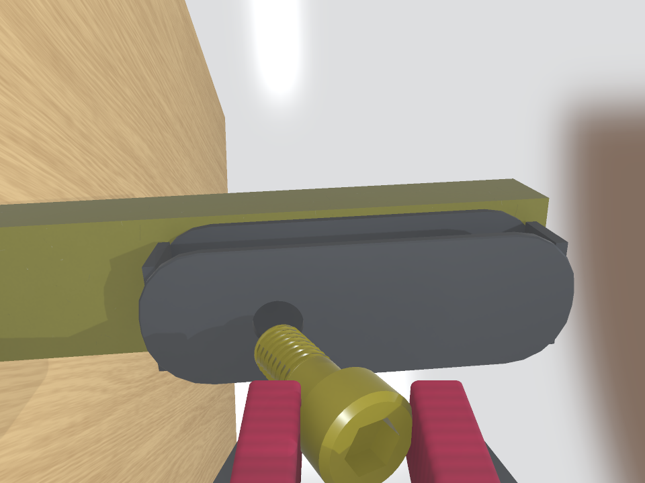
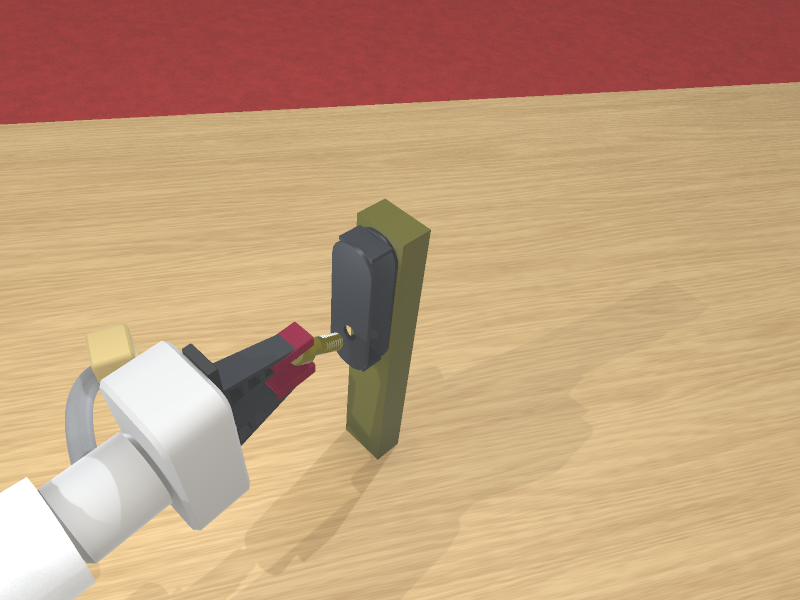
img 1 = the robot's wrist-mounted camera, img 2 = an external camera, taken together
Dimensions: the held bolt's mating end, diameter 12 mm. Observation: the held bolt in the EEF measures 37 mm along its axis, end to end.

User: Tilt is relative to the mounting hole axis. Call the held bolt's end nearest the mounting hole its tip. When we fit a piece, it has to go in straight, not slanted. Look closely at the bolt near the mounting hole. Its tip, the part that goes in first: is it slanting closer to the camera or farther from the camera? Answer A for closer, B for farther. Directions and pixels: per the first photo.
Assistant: B
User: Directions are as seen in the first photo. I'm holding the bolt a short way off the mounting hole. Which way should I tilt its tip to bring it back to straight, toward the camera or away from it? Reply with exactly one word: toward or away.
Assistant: toward
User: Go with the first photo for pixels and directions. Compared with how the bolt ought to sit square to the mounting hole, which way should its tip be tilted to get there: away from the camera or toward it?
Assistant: Toward it
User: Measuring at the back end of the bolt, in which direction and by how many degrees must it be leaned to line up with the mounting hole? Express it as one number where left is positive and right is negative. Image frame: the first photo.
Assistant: +24.6°
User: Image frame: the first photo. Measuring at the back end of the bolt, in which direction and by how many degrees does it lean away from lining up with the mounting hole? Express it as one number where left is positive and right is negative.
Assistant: -24.6°
